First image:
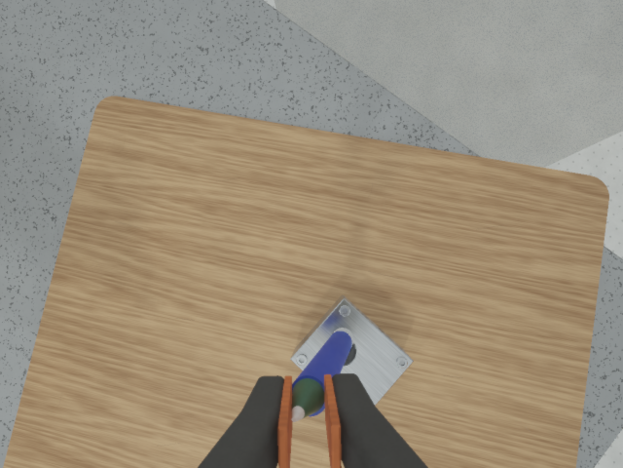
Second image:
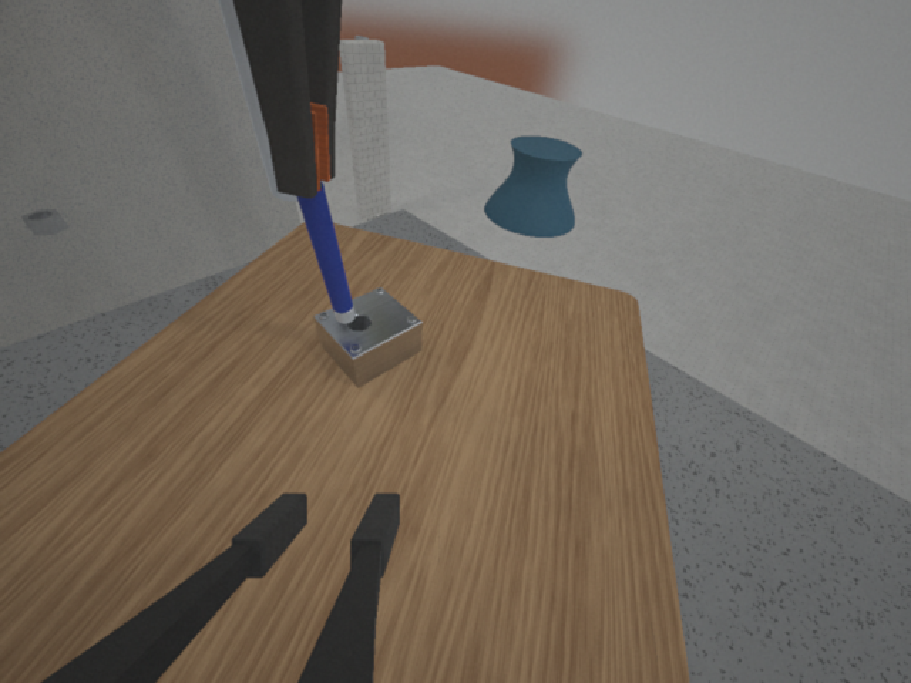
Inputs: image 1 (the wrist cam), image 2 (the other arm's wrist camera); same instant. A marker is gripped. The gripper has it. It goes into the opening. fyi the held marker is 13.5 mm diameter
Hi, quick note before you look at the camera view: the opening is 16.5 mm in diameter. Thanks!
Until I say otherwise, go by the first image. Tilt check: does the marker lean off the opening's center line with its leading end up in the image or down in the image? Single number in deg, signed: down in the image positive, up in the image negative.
0
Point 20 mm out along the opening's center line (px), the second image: (355, 300)
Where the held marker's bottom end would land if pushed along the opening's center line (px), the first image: (342, 337)
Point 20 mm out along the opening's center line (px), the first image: (344, 360)
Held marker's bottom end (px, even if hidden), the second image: (345, 316)
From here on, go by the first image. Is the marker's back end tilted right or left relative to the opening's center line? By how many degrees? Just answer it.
Left, 9°
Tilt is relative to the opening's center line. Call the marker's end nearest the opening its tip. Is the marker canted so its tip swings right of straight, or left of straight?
Right
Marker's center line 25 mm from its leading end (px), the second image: (338, 292)
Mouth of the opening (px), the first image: (343, 351)
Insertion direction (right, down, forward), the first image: [0.06, 0.10, 0.99]
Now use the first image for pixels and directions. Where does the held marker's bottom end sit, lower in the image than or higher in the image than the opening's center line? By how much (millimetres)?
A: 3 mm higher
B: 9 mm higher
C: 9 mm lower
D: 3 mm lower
B
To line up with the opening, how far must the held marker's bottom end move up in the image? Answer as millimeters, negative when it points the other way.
-9
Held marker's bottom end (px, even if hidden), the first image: (343, 338)
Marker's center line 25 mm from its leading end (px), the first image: (337, 347)
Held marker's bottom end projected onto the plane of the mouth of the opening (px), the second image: (346, 321)
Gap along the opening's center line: 4 mm
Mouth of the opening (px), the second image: (358, 322)
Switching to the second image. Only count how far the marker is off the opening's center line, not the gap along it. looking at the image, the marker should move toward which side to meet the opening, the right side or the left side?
the right side
